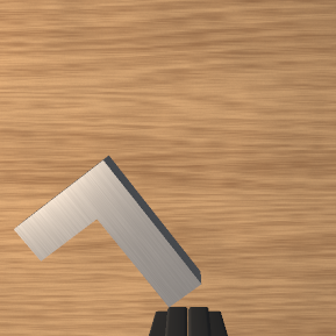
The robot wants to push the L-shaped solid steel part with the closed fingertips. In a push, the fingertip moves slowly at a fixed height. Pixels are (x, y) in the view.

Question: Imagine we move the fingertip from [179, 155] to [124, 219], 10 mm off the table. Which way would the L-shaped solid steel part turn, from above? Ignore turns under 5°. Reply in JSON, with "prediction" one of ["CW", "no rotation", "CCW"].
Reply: {"prediction": "no rotation"}
